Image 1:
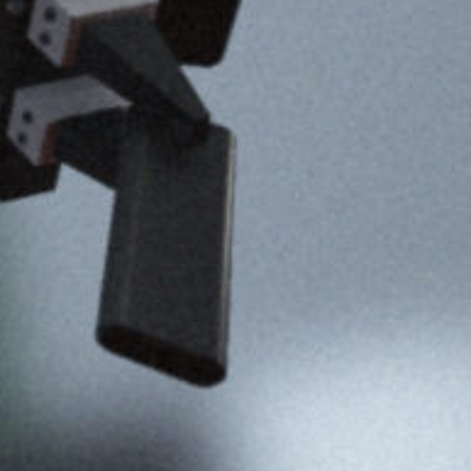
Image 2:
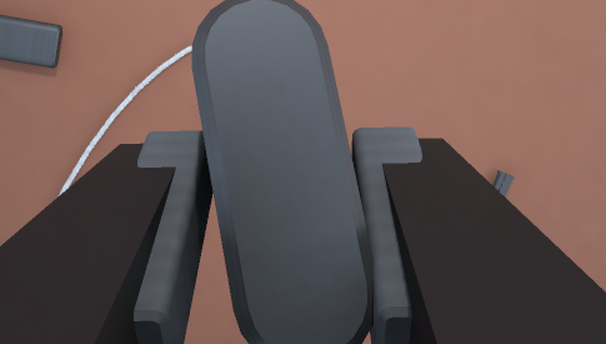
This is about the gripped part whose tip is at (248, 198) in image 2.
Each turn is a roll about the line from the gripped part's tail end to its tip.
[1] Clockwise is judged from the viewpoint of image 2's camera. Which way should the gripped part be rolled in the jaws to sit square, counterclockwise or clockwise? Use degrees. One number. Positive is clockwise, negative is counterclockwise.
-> 10

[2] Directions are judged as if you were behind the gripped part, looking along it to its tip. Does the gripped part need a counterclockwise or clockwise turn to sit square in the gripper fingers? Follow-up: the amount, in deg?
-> 10 degrees clockwise

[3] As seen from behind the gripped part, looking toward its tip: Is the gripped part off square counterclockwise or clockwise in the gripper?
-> Counterclockwise

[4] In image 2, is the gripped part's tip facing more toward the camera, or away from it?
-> Away
